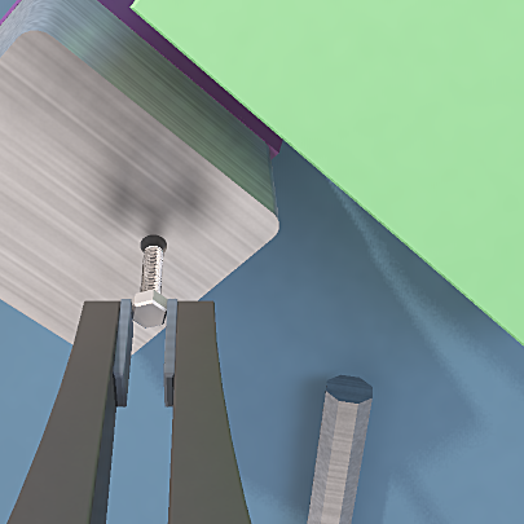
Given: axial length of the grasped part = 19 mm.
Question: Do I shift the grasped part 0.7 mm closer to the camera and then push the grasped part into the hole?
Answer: Yes. It's already straight, so go ahead.
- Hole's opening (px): (153, 245)
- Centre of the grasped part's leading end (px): (153, 252)
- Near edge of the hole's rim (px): (154, 234)
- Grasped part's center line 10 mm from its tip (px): (151, 284)
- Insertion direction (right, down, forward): [-0.01, -0.61, 0.79]
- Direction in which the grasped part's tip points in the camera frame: [0.00, -0.62, 0.79]
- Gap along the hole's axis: 1.5 mm
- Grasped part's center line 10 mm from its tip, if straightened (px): (151, 284)
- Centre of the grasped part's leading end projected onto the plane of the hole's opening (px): (153, 248)
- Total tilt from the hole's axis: 1°
